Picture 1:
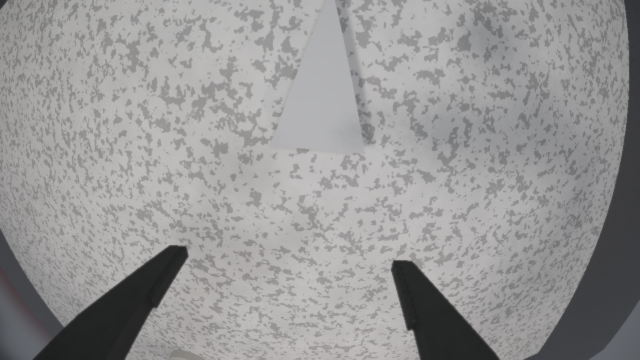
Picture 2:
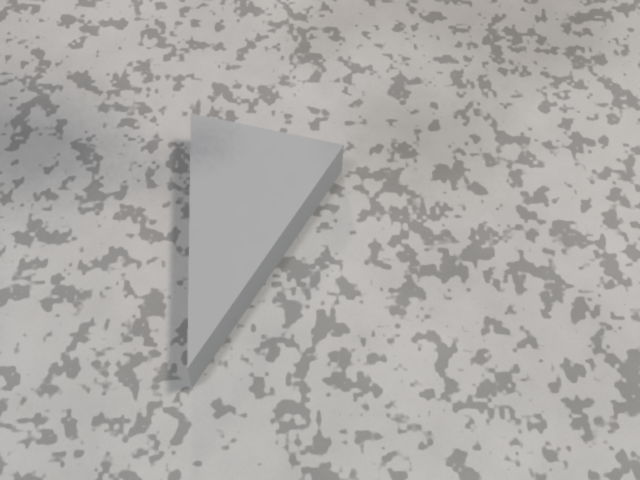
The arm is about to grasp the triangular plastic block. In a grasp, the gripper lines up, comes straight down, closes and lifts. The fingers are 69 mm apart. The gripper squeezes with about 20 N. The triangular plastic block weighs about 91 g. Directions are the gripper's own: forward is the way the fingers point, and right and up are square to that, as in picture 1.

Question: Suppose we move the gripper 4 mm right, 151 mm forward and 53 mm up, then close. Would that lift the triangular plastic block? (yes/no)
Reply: yes

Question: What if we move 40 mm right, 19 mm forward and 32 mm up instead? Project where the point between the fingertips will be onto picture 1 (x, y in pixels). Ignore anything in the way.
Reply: (409, 152)

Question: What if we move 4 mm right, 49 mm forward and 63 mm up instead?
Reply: (311, 56)
